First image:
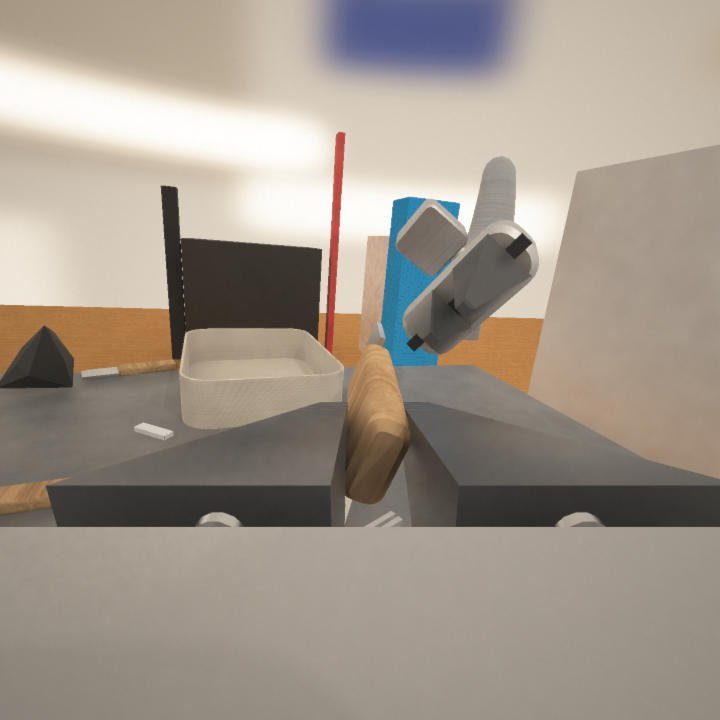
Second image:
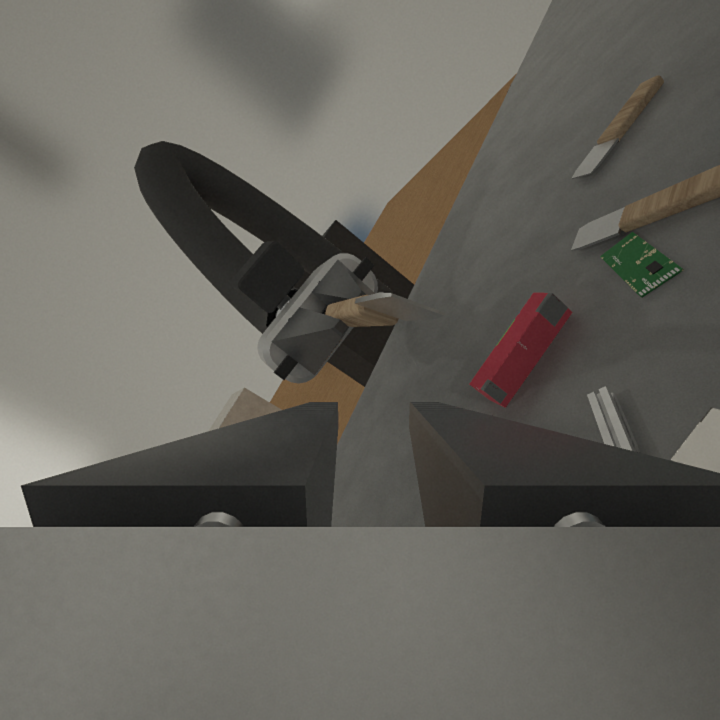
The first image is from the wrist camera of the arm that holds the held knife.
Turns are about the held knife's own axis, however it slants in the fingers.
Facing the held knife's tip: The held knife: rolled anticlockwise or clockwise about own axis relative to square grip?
anticlockwise
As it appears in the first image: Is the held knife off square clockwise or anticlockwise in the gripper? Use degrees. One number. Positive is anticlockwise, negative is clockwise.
-23
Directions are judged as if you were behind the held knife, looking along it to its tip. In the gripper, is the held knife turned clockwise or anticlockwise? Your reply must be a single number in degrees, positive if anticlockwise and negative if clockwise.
-23
